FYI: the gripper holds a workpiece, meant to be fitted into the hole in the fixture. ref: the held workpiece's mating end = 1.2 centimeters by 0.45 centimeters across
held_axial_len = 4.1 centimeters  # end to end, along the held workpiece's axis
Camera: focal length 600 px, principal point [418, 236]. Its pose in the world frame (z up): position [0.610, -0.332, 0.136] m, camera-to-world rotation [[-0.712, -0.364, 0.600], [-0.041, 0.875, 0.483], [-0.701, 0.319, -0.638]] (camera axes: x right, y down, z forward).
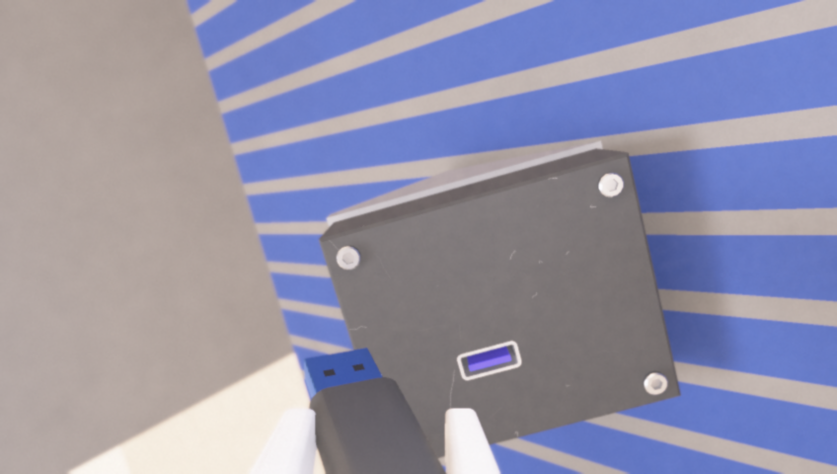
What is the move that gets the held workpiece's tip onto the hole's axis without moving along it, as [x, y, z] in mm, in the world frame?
[-24.5, 7.3, -20.0]
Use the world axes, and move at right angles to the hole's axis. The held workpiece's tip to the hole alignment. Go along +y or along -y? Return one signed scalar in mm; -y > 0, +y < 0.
-7
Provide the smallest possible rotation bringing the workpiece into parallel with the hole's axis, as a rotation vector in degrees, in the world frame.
[4, 21, 14]
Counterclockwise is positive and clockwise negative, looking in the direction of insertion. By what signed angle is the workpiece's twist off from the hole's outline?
-16°
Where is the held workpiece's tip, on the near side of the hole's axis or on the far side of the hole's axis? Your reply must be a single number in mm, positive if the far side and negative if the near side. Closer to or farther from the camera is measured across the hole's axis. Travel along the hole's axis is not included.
-9
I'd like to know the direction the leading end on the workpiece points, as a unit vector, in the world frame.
[0.91, 0.08, -0.41]
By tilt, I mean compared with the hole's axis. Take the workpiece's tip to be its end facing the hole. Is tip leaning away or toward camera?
toward
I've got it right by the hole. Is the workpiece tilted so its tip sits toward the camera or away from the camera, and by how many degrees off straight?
Tip toward the camera, 14°
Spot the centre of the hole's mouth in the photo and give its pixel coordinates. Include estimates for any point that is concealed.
[489, 360]
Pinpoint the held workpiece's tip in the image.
[336, 362]
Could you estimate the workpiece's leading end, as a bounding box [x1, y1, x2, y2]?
[303, 346, 367, 378]
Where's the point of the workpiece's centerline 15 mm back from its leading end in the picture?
[358, 414]
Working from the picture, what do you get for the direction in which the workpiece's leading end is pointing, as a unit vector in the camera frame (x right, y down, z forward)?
[-0.36, -0.39, 0.85]
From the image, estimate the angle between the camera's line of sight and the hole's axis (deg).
23 degrees
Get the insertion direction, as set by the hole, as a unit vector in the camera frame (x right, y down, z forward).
[0.00, -0.18, 0.98]
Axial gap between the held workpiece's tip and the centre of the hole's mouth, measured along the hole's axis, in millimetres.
23 mm
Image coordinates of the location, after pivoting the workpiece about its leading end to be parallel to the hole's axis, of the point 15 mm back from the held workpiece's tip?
[323, 398]
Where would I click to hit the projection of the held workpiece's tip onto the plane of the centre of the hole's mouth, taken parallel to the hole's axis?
[350, 321]
